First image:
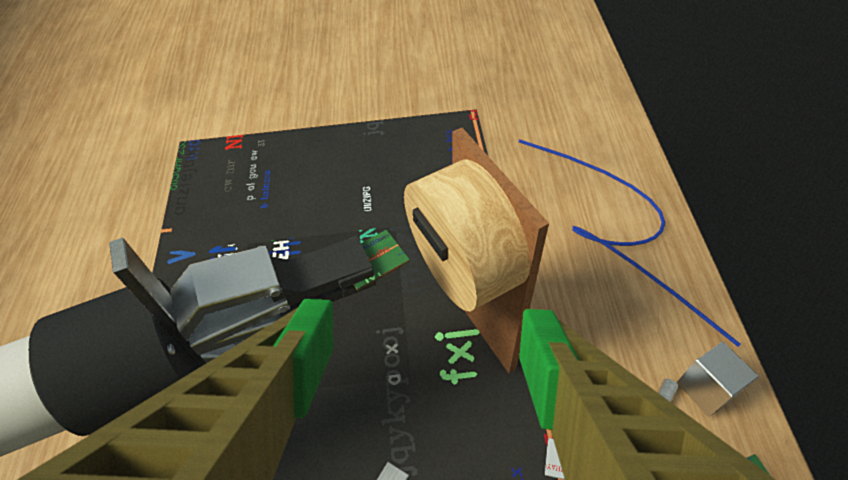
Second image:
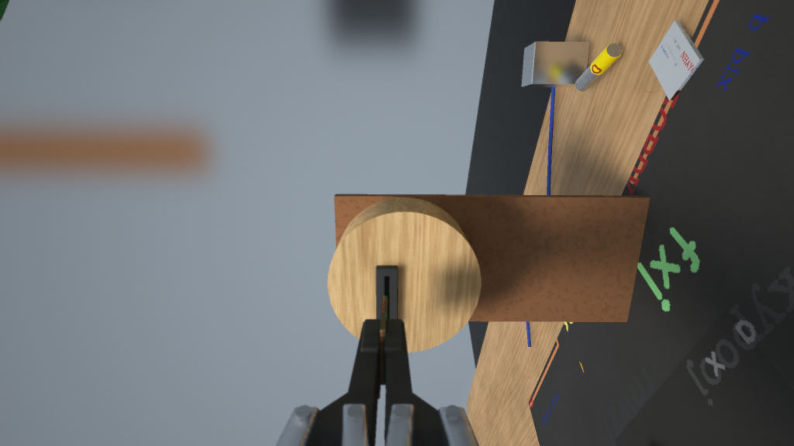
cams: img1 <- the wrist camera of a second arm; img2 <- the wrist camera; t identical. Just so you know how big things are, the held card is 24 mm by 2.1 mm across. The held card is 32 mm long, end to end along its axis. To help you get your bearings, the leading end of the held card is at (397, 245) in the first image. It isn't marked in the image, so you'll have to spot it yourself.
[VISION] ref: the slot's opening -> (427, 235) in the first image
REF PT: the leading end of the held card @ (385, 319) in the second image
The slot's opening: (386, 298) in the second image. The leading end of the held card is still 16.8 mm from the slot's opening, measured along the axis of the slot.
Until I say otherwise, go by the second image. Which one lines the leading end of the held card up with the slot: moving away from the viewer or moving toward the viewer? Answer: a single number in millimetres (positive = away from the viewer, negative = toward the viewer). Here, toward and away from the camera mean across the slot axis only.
-2.4
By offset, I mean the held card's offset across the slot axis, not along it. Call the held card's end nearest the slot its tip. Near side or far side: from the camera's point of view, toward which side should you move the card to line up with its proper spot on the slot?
Near side
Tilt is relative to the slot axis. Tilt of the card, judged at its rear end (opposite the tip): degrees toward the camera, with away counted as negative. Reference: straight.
3°
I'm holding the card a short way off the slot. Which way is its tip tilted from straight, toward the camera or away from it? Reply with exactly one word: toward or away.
away
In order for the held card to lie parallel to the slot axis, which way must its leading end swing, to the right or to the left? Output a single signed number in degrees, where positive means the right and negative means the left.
0
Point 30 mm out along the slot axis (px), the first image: (378, 259)
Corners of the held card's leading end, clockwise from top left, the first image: (386, 229), (409, 259), (409, 261), (386, 231)
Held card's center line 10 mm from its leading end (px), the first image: (382, 253)
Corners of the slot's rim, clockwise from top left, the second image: (384, 276), (389, 276), (389, 320), (384, 320)
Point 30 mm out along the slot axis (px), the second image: (385, 330)
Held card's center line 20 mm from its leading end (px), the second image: (383, 341)
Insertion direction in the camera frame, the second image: [0.00, -0.27, 0.96]
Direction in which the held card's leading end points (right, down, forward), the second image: [0.00, -0.22, 0.98]
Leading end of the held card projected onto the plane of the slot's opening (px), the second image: (386, 302)
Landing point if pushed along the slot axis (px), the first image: (424, 232)
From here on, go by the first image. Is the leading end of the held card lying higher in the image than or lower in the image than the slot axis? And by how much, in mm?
Higher, 2.2 mm
